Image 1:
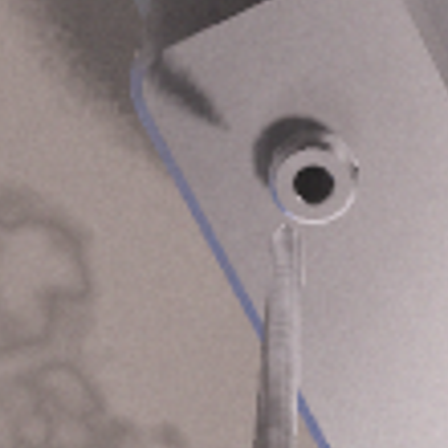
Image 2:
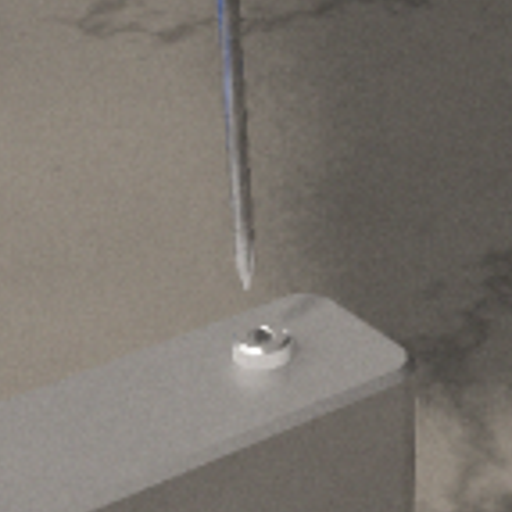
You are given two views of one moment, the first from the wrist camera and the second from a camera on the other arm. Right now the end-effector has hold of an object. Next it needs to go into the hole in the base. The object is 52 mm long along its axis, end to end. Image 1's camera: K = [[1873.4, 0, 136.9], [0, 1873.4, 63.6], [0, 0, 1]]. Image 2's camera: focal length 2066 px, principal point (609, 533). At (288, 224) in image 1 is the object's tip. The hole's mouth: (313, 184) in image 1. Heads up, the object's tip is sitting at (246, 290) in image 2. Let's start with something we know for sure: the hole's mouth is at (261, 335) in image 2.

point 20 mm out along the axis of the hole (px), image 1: (318, 324)
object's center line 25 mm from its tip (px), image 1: (275, 435)
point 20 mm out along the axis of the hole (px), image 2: (253, 136)
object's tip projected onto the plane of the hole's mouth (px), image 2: (247, 327)
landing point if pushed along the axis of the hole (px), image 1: (288, 200)
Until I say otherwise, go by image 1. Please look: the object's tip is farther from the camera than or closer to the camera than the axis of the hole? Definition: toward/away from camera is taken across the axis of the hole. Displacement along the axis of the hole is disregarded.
farther
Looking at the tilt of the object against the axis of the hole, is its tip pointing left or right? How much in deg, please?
right, 1 degree
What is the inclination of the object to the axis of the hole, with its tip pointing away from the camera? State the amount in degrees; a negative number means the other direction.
-1
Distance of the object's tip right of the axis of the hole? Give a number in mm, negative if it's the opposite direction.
-1.5
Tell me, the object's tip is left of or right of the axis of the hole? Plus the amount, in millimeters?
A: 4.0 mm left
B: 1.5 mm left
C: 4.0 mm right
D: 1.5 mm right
B
